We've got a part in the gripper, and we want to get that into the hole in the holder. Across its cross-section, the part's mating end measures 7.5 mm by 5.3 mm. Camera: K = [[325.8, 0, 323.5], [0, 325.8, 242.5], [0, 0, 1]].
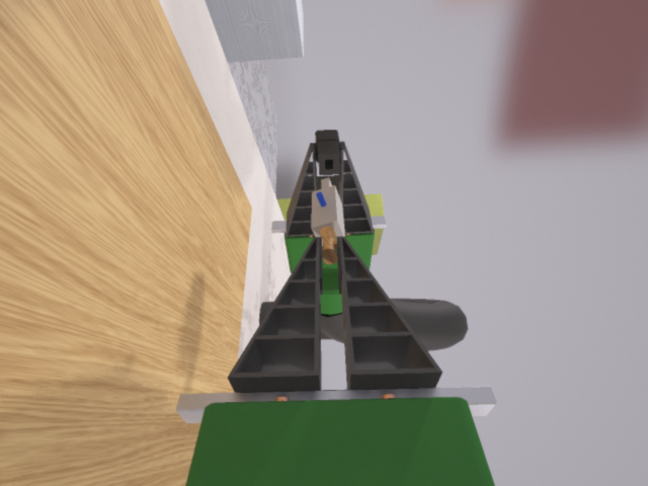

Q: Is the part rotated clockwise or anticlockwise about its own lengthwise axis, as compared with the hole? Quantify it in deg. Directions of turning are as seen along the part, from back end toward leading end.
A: anticlockwise, 18°
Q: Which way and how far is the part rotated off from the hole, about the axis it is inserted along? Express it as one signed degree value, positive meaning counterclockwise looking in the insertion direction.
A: +18°
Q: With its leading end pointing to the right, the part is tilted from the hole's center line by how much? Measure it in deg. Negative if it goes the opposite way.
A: 1
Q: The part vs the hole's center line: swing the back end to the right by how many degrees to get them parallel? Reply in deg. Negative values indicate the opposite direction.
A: 1
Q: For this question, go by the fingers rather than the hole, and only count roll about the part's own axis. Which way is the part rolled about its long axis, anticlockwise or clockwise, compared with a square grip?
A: anticlockwise
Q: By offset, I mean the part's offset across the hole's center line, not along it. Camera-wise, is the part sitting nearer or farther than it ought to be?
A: farther
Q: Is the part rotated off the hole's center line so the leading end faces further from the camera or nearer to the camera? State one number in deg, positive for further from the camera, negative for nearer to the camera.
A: 2
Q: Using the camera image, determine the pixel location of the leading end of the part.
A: (326, 183)
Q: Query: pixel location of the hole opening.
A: (329, 164)
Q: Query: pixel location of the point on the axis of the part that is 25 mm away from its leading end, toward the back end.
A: (327, 205)
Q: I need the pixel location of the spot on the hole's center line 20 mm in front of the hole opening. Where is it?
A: (330, 180)
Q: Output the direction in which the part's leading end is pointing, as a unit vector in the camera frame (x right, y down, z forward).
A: [-0.01, -0.67, 0.74]
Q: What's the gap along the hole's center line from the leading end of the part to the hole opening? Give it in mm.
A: 19 mm
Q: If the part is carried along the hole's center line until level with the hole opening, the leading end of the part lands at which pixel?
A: (325, 167)
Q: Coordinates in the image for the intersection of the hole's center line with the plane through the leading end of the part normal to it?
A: (330, 180)
